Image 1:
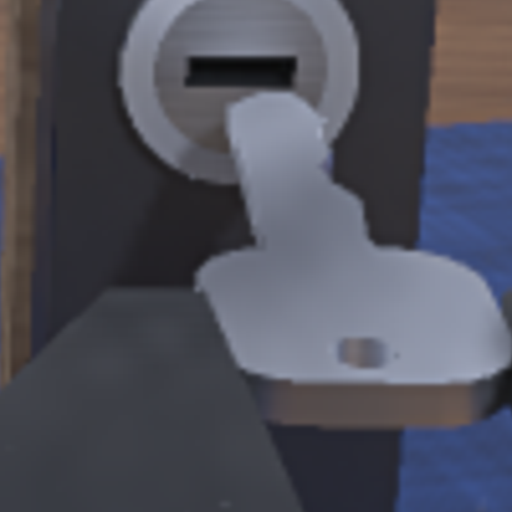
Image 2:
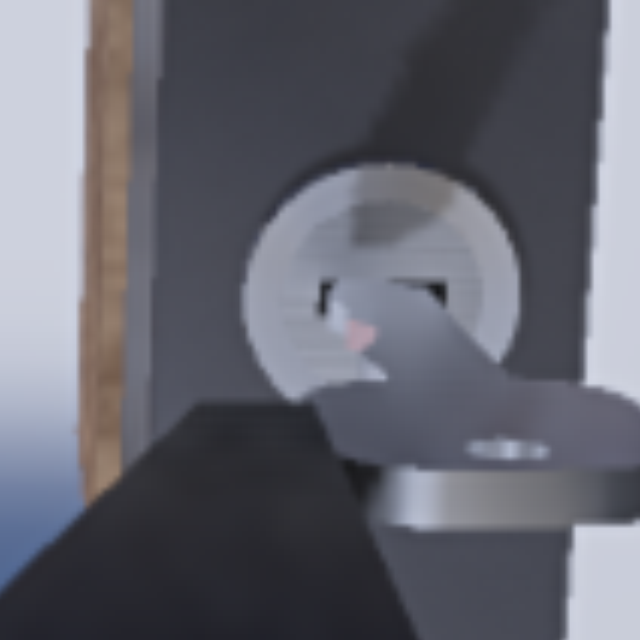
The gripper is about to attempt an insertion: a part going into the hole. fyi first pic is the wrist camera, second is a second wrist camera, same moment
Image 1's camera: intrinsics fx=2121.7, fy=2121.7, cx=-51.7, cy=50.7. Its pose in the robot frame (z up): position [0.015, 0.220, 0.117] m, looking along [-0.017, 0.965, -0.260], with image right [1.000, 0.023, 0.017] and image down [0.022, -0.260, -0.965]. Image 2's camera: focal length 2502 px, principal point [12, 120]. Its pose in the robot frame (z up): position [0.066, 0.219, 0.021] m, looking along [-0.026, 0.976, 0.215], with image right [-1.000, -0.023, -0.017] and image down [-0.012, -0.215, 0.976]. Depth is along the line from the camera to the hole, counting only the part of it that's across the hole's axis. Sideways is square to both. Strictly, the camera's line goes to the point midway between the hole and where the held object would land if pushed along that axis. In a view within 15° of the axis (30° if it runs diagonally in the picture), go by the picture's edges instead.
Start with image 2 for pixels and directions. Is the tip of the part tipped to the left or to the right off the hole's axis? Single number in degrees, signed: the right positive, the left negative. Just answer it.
-3
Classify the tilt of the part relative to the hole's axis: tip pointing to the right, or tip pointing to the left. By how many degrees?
3° left
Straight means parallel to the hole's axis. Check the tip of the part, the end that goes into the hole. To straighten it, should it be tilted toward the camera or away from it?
Toward the camera
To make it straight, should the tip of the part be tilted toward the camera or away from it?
The tip should be tilted 3° toward the camera.
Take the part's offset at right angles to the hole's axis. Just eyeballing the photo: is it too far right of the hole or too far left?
It's too far left.
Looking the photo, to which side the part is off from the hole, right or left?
Left
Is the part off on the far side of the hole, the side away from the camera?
No
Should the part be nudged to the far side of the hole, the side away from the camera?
Yes
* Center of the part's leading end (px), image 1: [275, 104]
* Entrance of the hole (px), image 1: [240, 71]
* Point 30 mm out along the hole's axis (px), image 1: [296, 191]
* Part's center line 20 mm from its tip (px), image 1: [308, 205]
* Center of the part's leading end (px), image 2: [357, 293]
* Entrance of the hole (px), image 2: [382, 298]
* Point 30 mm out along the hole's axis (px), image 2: [459, 444]
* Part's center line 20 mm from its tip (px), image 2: [412, 361]
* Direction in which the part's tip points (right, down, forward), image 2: [-0.03, -0.14, 0.99]
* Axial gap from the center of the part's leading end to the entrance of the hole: 4.0 mm
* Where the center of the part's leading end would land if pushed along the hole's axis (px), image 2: [349, 277]
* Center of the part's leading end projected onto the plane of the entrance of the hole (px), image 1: [268, 90]
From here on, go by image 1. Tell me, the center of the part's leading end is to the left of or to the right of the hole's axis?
Right
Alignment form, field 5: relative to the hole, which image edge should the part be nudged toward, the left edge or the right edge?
Left edge
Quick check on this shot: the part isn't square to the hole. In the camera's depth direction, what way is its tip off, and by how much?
Toward the camera, 3°
